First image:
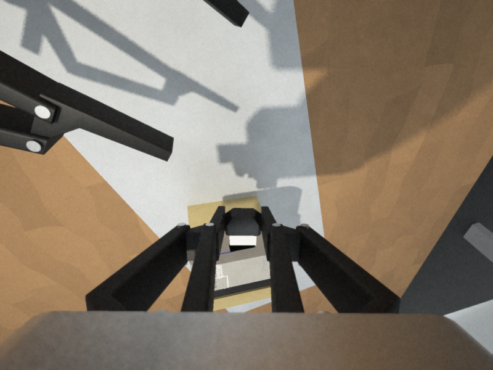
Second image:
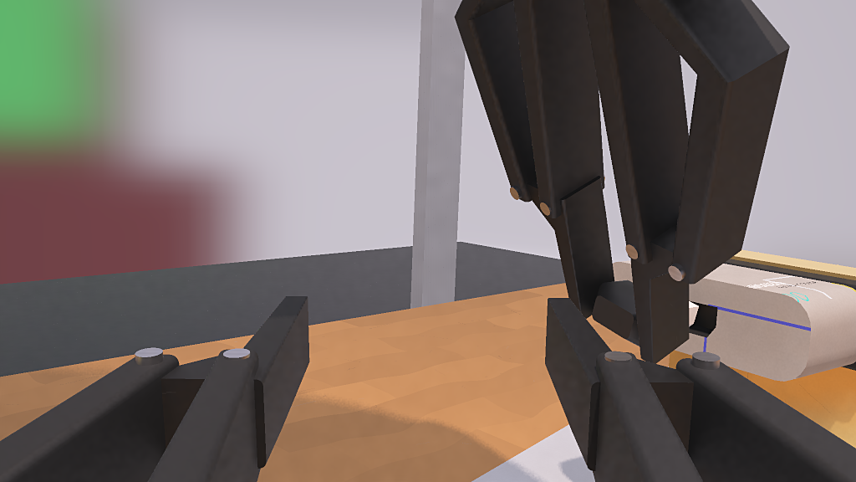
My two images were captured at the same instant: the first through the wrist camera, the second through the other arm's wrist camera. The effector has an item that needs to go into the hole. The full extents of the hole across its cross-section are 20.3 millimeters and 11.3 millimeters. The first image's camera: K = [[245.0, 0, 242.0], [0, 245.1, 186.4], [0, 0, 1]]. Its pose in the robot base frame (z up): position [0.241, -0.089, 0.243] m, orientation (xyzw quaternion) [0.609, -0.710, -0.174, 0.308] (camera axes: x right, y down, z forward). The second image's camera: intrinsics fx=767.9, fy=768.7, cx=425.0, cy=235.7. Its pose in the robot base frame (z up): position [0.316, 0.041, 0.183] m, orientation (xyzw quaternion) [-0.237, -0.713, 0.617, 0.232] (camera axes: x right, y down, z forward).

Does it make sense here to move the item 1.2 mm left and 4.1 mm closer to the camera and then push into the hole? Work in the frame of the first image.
No. That move goes the wrong way. Turn the item 13° counterclockwise, as seen from its tail end. Shift the item 1.2 mm left and 4.1 mm farther from the camera. Then guide it straight in.
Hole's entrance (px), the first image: (241,243)
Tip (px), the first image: (243,239)
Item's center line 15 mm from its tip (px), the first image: (243,226)
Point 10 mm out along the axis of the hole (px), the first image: (241,236)
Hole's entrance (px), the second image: (691,317)
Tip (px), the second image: (671,308)
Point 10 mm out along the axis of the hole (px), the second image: (672,320)
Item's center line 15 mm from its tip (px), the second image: (642,312)
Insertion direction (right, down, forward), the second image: [0.82, -0.04, 0.57]
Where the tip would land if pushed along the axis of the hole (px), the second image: (691,305)
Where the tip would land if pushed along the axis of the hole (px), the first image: (242,248)
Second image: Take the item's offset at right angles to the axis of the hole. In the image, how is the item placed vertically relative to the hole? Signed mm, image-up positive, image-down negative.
+4.1 mm
